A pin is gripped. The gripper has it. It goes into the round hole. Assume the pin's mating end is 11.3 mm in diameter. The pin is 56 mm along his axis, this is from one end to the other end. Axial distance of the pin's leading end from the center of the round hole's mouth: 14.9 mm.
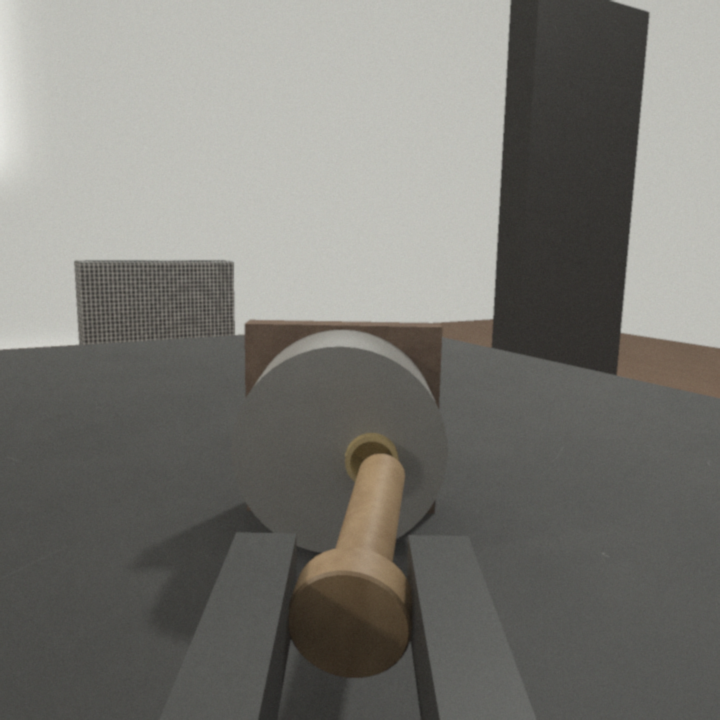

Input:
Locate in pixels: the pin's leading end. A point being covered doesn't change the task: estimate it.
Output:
[381, 475]
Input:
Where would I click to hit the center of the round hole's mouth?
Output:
[371, 462]
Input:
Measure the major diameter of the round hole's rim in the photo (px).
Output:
44 px
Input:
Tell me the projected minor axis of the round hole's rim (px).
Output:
41 px
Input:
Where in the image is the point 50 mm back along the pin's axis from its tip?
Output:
[352, 604]
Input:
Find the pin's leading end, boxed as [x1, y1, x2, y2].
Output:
[358, 453, 404, 496]
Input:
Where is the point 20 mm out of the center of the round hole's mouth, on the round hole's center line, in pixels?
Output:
[373, 490]
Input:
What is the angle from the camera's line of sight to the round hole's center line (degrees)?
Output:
19.3°
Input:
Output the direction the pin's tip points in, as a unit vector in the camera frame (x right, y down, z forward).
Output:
[0.13, -0.28, 0.95]
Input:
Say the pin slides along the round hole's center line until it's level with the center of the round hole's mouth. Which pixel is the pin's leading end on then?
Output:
[379, 455]
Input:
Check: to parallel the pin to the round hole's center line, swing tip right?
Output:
no
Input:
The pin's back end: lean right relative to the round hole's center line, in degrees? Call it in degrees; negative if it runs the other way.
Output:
-8.1
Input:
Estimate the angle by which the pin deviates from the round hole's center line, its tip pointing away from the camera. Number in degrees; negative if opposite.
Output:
-5.2
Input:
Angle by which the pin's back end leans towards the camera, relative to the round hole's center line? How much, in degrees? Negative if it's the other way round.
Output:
-5.2
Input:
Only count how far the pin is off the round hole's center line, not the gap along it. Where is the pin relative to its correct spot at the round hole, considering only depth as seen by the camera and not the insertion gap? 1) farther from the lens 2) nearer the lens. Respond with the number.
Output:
2
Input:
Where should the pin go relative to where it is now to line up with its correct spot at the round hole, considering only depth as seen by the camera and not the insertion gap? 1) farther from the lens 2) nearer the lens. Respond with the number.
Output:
1
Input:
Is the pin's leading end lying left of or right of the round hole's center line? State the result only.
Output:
right
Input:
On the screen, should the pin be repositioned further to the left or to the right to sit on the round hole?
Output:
It should be repositioned further to the left.
